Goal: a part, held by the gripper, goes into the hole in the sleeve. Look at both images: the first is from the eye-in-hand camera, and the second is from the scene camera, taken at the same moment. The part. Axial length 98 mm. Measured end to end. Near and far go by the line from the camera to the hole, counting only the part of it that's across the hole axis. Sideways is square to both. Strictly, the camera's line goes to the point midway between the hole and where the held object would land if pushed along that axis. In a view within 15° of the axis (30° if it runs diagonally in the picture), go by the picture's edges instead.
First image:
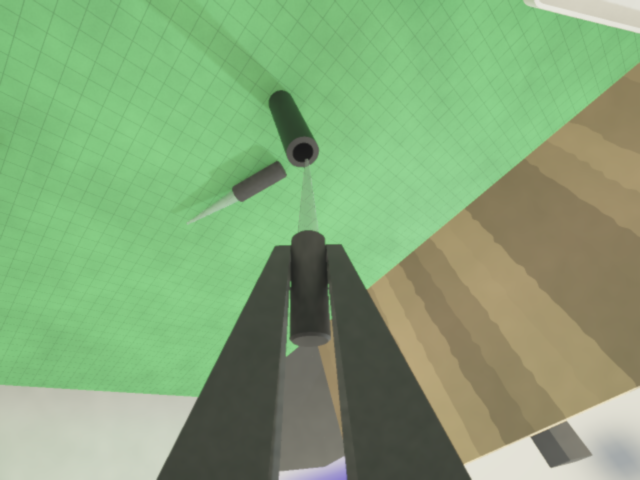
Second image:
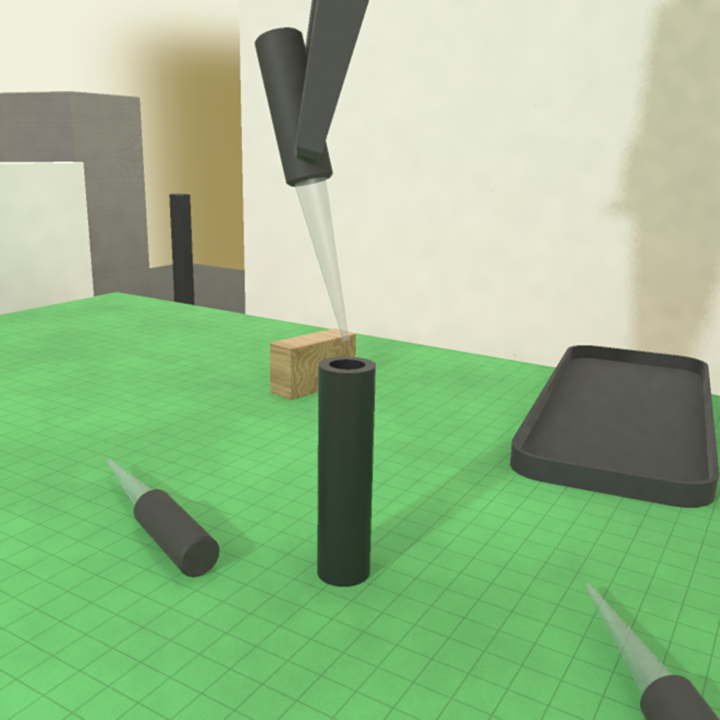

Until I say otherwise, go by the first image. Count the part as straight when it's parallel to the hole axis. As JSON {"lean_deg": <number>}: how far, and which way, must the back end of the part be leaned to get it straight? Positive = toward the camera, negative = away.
{"lean_deg": 7}
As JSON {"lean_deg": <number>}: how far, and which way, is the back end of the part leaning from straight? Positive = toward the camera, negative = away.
{"lean_deg": -7}
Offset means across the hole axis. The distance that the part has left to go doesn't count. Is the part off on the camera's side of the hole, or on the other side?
the other side
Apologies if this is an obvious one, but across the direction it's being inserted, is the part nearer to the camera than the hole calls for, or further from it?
further
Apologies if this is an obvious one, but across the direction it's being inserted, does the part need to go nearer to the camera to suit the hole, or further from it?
nearer
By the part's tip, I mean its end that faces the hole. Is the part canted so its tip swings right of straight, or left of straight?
Right
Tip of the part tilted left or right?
Right
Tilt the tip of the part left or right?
Left
